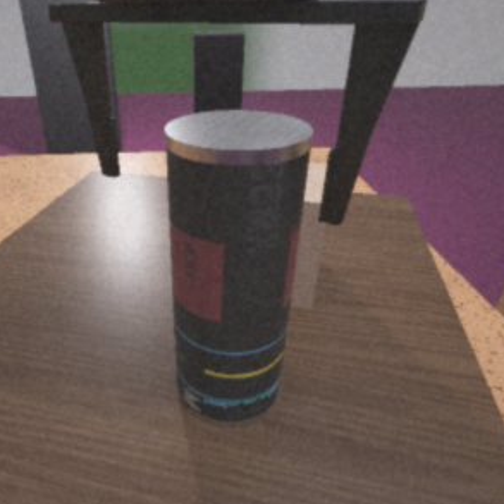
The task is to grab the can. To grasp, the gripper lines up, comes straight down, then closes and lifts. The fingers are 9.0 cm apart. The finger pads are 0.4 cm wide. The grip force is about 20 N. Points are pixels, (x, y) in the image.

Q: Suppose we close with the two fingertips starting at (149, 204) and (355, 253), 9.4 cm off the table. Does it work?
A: Yes.
